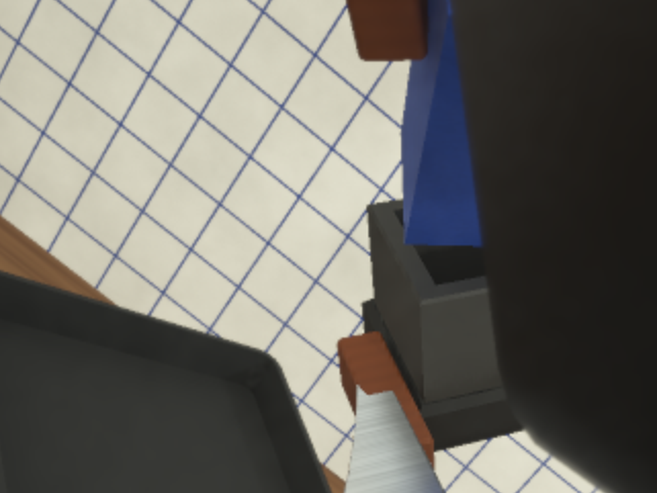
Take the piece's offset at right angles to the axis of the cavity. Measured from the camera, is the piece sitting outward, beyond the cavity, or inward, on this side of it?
Inward
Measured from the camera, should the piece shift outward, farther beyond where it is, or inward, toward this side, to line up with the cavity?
Outward
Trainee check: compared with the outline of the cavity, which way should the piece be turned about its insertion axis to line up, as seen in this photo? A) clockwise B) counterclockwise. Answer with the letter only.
B
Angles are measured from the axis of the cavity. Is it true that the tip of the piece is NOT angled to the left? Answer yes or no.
no
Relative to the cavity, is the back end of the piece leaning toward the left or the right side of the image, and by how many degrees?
Toward the right side, 8 degrees
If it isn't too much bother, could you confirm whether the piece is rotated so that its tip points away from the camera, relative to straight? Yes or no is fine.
Yes
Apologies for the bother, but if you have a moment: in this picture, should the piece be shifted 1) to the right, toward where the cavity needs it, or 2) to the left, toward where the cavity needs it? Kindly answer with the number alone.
1
